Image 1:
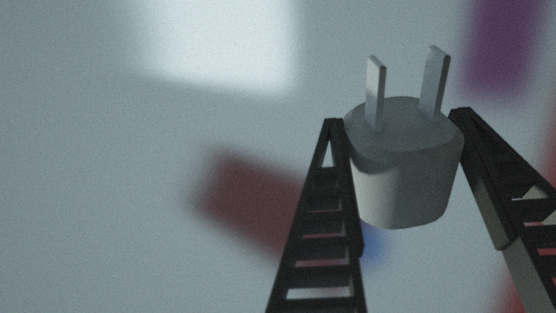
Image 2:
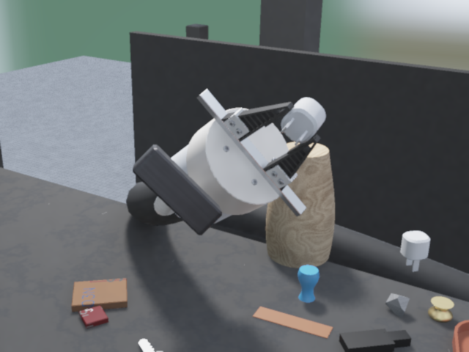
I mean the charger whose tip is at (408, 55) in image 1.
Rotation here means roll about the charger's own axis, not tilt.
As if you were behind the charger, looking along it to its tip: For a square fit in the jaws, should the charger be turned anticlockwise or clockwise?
Anticlockwise

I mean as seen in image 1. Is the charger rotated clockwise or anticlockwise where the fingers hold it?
Anticlockwise

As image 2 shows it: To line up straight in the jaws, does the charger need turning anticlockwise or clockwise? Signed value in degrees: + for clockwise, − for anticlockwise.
9
